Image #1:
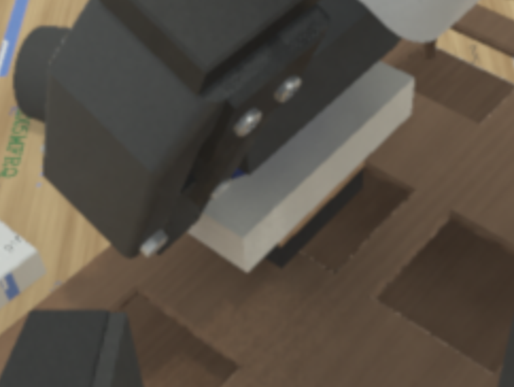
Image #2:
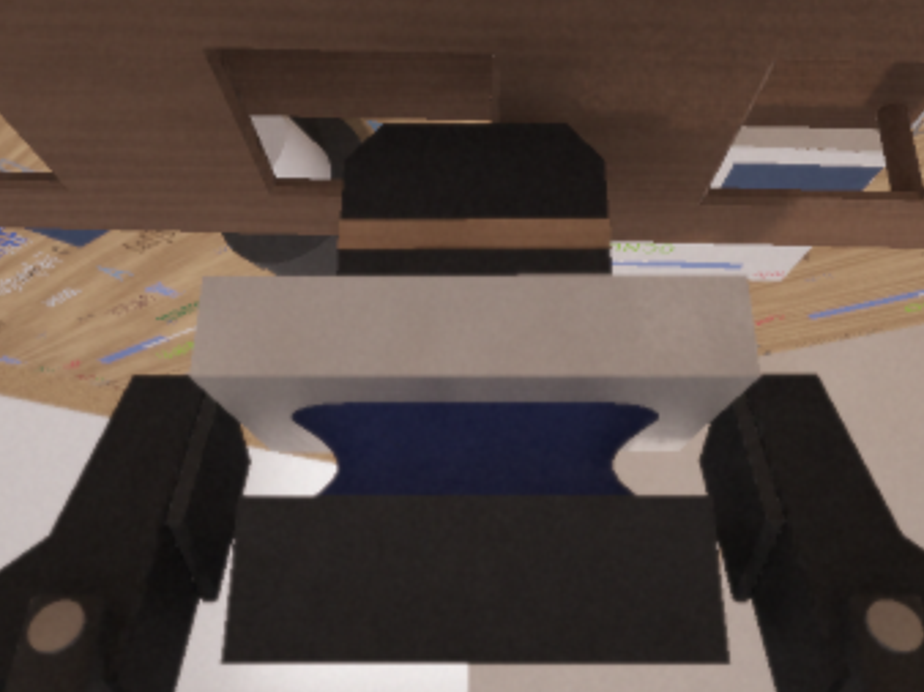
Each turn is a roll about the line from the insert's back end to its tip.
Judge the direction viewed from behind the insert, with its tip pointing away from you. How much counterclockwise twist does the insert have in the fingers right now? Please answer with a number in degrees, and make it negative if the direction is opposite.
0.0
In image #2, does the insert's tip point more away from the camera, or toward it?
away
